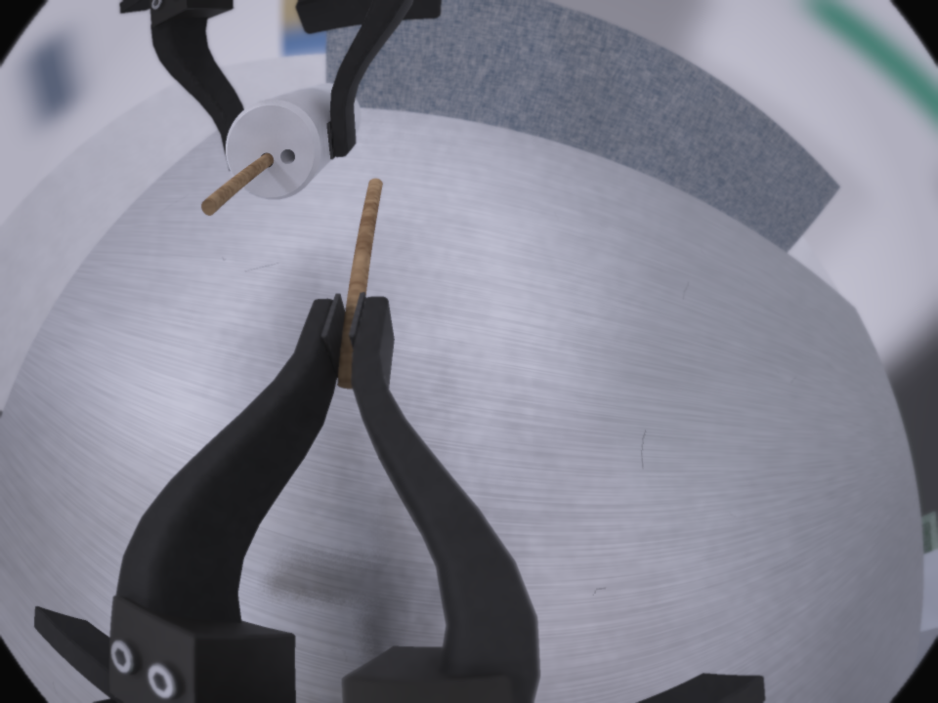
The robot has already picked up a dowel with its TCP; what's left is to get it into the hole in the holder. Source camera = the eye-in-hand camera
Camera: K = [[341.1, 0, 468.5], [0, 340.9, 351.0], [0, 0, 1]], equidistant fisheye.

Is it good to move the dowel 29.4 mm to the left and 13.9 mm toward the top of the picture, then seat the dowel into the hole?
Not yet. Swing the dowel's tail end 18 deg toward the top of the picture, pivoting on its leading end. Then make that move, and push it straight in.
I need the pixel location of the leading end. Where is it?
(375, 183)
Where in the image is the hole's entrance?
(287, 156)
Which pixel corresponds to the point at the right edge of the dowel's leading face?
(382, 183)
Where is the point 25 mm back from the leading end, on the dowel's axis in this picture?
(365, 238)
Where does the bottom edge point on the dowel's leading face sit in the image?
(376, 189)
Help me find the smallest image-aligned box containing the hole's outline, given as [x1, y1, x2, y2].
[280, 149, 295, 164]
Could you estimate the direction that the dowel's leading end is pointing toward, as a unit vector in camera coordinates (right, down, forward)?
[-0.06, -0.91, 0.41]
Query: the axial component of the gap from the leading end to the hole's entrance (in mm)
2.7
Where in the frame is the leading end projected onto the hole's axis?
(284, 159)
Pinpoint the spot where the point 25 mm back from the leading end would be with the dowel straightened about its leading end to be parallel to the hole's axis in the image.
(360, 215)
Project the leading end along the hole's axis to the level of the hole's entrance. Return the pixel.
(377, 181)
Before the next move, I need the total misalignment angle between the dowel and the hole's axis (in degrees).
18
